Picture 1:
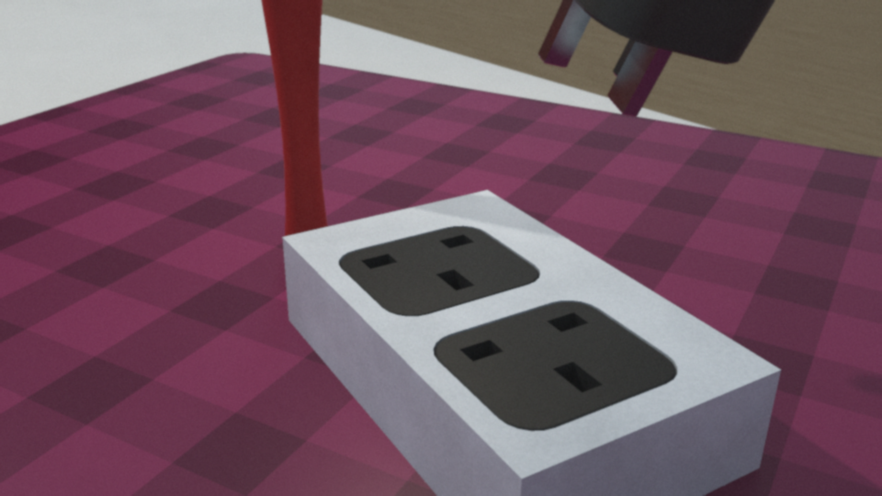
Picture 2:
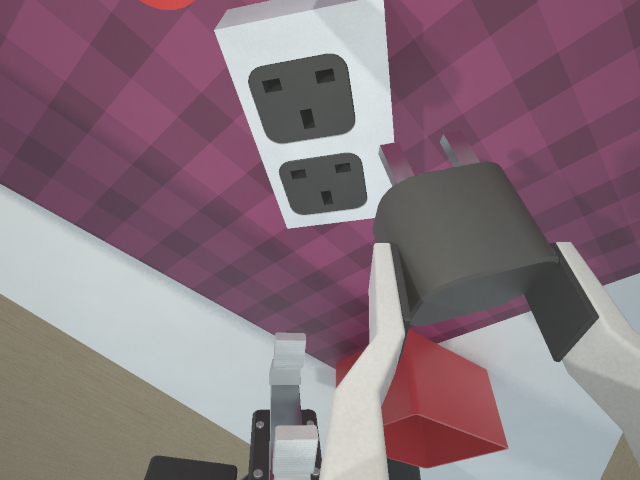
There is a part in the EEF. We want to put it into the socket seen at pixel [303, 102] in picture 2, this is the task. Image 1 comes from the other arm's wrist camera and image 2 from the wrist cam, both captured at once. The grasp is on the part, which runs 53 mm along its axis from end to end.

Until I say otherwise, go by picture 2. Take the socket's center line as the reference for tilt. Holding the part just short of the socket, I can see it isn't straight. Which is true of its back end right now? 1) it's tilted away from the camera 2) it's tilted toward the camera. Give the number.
1
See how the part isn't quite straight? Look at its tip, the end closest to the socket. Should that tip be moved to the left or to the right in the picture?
Right
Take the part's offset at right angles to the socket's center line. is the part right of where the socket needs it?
yes
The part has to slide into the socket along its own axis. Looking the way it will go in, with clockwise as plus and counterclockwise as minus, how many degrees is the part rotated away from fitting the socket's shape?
+11°
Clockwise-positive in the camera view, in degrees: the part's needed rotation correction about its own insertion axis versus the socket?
-11°
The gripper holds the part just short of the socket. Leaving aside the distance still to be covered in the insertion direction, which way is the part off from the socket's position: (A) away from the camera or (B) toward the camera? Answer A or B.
A
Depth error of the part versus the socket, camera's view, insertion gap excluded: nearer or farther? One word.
farther
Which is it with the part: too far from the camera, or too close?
Too far from the camera, 4.6 mm.
